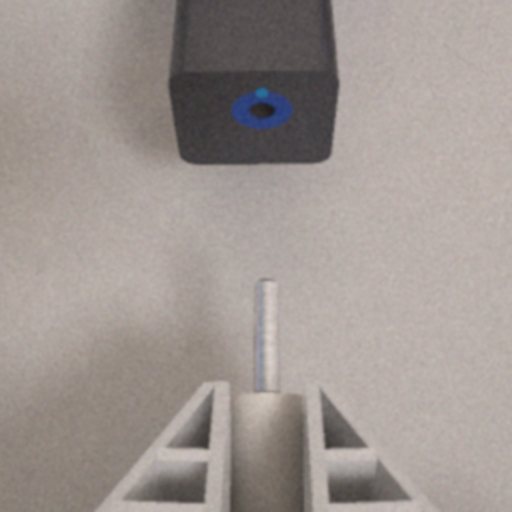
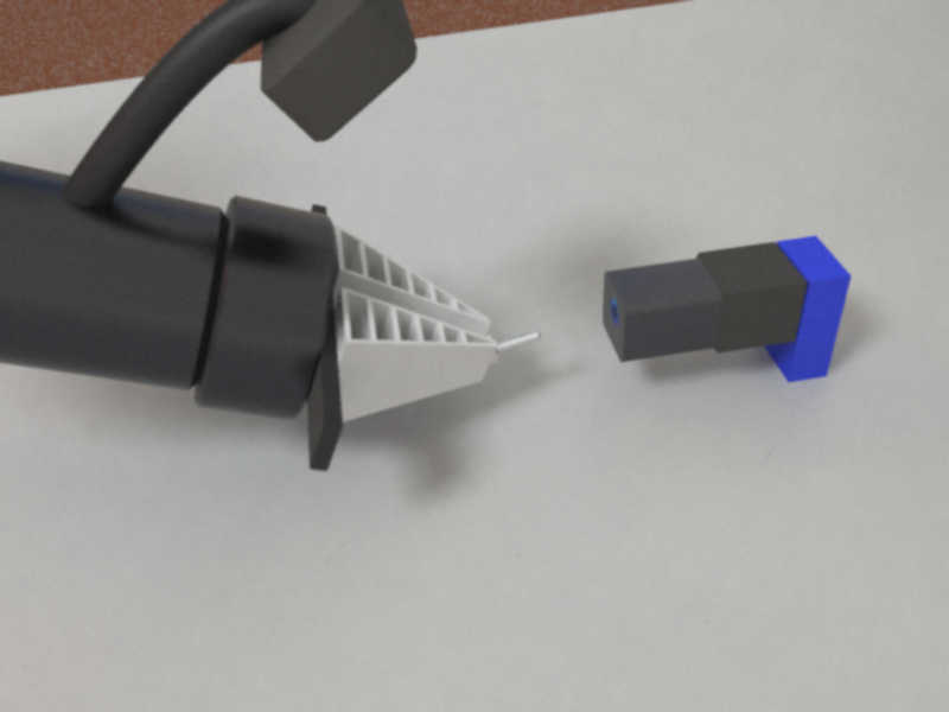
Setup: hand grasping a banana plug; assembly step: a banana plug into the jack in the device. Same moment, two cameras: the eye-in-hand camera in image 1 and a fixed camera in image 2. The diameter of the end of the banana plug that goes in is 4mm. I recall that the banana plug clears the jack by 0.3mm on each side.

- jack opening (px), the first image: (262, 110)
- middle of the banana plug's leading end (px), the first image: (266, 280)
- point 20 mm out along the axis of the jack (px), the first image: (262, 212)
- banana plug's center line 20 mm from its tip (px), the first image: (266, 409)
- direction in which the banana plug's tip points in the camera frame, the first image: [0.00, -0.91, 0.41]
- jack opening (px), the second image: (614, 312)
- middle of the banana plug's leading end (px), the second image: (539, 334)
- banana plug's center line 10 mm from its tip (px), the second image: (514, 342)
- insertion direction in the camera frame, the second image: [0.98, -0.15, 0.10]
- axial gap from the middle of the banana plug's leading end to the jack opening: 29.3 mm
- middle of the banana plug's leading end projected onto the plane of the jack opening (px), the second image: (614, 323)
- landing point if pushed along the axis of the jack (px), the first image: (265, 127)

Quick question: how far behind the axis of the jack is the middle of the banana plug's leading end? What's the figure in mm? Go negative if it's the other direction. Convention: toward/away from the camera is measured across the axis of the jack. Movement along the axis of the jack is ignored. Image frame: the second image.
2.7

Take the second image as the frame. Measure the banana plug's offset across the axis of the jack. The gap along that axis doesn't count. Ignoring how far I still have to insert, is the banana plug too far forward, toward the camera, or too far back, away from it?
It's too far back.

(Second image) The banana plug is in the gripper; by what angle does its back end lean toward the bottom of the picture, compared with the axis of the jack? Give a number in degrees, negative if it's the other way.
9

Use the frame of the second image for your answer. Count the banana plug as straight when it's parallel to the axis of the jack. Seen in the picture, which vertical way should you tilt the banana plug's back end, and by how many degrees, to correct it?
Up, 9°

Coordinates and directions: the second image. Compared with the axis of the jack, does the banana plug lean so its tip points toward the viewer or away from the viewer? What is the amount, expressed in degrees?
8° toward

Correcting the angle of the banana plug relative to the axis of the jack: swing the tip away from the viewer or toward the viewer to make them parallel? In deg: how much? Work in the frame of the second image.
8° away
